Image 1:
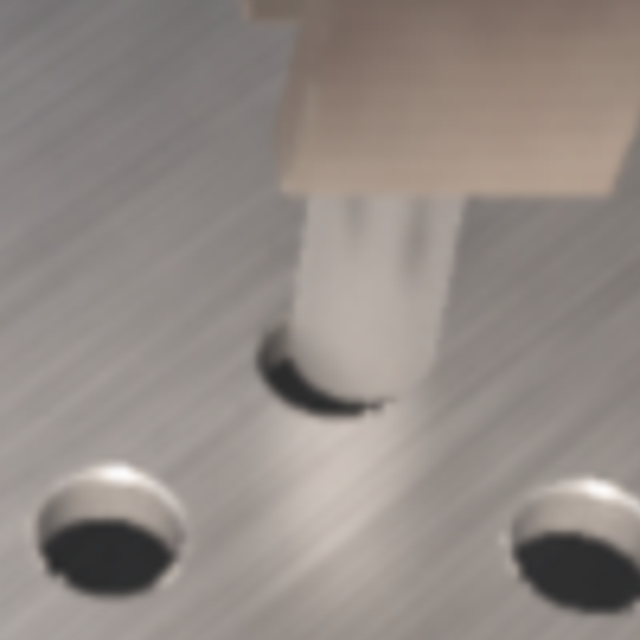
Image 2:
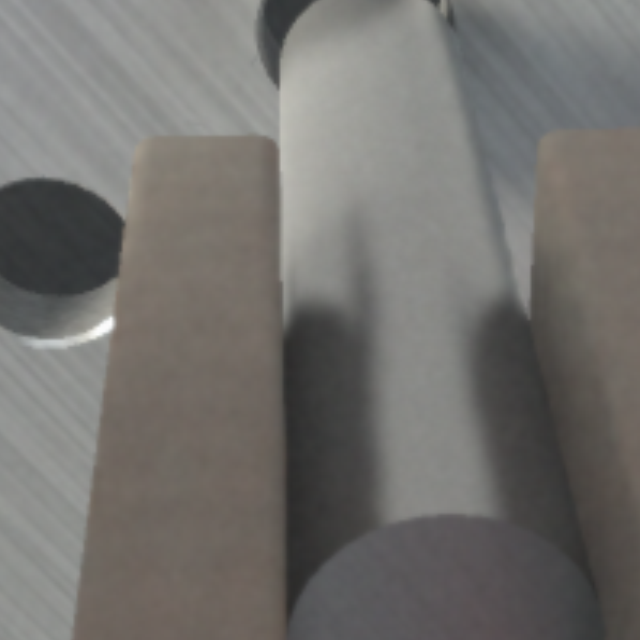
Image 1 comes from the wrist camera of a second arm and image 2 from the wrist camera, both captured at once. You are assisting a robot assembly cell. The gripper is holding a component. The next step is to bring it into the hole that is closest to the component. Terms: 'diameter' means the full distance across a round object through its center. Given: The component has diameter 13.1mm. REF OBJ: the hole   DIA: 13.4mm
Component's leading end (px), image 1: [361, 347]
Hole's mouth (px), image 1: [332, 360]
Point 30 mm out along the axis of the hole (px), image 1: [367, 133]
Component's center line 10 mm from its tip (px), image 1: [373, 276]
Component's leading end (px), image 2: [370, 68]
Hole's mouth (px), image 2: [355, 30]
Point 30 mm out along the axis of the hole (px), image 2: [379, 240]
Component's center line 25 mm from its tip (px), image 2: [393, 243]
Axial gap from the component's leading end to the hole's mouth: 0 mm
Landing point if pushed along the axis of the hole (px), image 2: [370, 66]
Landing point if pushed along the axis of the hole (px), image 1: [360, 349]

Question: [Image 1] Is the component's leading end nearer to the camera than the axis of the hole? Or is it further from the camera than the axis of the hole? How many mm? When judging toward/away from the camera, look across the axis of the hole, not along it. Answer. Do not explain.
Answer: 2 mm further

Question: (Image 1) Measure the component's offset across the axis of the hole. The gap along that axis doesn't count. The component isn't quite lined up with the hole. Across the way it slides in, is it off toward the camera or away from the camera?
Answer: away

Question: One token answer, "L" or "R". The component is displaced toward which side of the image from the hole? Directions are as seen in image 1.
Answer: R

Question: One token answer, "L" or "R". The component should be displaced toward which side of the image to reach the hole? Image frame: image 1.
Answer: L
